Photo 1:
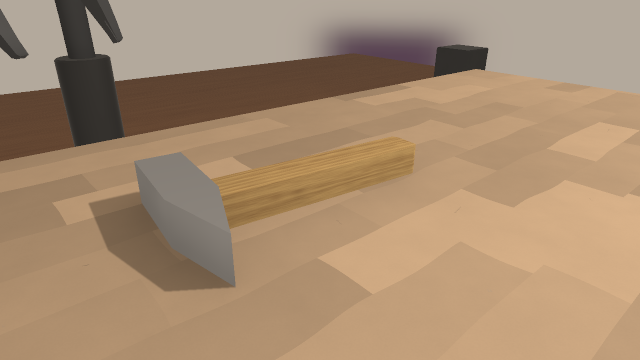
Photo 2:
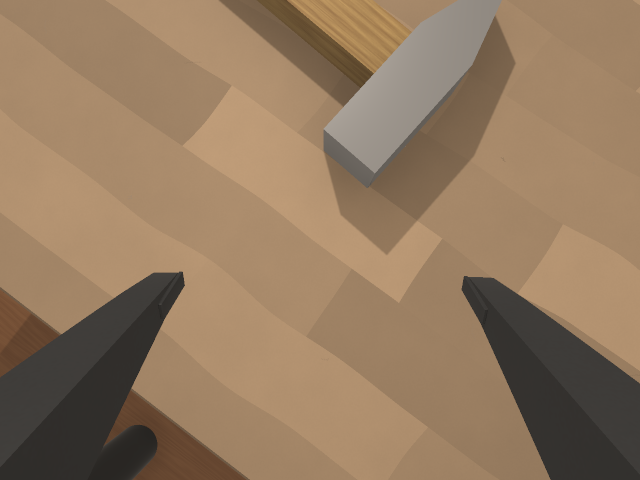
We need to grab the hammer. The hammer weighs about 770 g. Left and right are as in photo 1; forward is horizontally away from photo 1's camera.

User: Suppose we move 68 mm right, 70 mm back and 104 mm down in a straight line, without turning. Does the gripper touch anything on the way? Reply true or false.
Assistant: true
